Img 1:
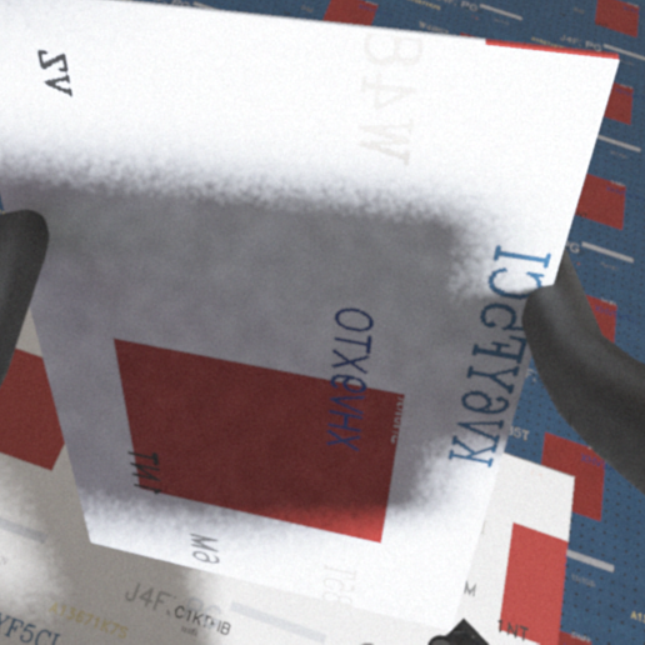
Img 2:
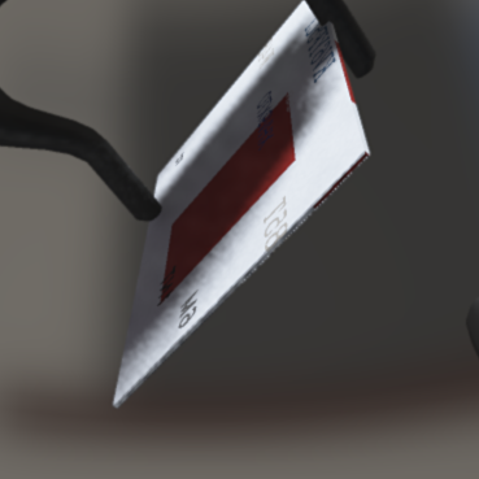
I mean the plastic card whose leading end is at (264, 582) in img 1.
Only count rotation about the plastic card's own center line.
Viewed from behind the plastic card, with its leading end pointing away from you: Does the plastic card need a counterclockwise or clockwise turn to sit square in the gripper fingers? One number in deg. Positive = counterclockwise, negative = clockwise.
14.6
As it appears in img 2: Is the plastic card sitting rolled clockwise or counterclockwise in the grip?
counterclockwise
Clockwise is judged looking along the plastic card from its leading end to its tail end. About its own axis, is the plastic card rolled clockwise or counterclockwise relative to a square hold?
counterclockwise
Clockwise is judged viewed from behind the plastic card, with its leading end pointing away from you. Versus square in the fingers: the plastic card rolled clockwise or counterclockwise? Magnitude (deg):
clockwise, 14.6°
